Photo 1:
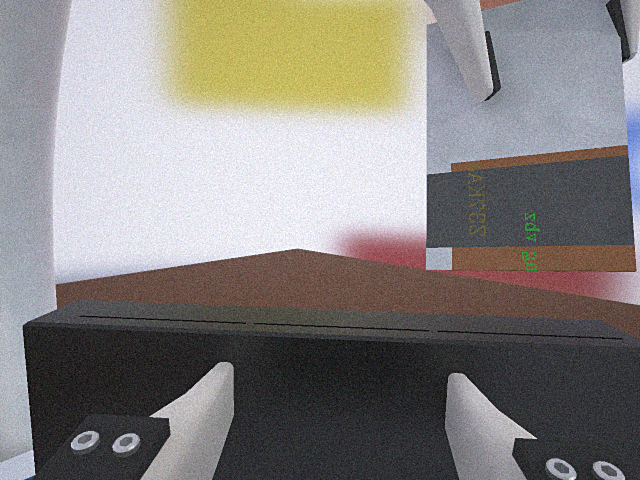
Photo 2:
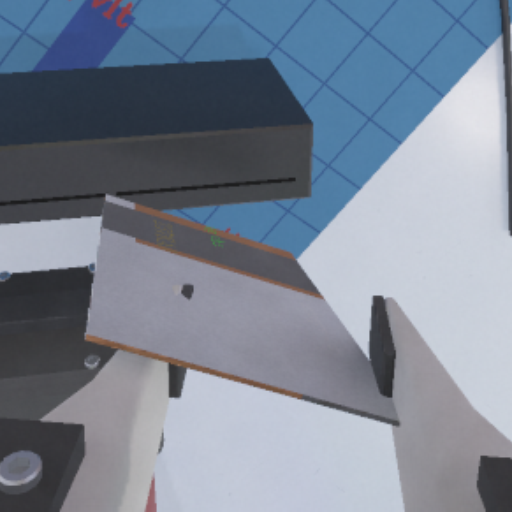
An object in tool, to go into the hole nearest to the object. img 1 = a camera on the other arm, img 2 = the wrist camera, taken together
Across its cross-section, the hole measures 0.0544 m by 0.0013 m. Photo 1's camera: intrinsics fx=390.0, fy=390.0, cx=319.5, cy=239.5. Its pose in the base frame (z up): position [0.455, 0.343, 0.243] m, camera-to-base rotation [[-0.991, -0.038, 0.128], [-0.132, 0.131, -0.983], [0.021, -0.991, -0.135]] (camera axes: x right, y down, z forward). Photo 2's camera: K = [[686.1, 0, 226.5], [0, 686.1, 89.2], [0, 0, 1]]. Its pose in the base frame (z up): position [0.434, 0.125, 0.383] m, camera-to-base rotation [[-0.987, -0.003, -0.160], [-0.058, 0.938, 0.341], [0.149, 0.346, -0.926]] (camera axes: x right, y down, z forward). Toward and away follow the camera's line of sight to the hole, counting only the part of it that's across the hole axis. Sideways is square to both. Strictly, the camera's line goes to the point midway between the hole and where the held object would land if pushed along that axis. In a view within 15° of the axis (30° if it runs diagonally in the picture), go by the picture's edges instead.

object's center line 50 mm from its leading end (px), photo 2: (225, 294)
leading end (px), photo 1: (520, 270)
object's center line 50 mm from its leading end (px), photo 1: (515, 109)
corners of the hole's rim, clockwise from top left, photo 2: (119, 192), (292, 177), (292, 181), (119, 195)
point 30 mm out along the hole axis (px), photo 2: (221, 241)
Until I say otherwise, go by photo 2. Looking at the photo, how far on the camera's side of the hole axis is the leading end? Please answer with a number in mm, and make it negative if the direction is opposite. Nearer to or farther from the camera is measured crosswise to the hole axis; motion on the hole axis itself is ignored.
-0.1
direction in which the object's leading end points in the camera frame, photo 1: [-0.04, 0.99, -0.13]
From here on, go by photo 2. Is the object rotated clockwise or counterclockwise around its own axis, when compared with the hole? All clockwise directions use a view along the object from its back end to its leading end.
clockwise
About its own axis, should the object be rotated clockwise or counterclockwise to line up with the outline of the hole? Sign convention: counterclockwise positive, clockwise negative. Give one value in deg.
+23
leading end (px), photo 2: (199, 225)
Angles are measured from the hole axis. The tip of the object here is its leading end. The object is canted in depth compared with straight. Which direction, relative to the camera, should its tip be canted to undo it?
Toward the camera
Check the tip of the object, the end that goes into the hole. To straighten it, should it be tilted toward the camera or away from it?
Toward the camera
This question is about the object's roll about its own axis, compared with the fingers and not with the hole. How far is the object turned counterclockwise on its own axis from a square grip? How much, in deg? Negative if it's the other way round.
-18
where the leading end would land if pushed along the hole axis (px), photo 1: (514, 335)
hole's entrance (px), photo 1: (528, 334)
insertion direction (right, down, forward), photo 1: [-0.02, 0.99, 0.14]
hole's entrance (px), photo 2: (207, 186)
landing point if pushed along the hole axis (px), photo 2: (192, 190)
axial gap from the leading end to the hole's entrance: 19.7 mm
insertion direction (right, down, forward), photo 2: [-0.15, -0.35, 0.93]
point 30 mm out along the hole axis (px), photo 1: (538, 236)
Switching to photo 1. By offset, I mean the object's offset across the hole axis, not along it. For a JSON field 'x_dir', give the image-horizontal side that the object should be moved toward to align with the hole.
right
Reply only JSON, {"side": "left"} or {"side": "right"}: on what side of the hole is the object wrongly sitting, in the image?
{"side": "left"}
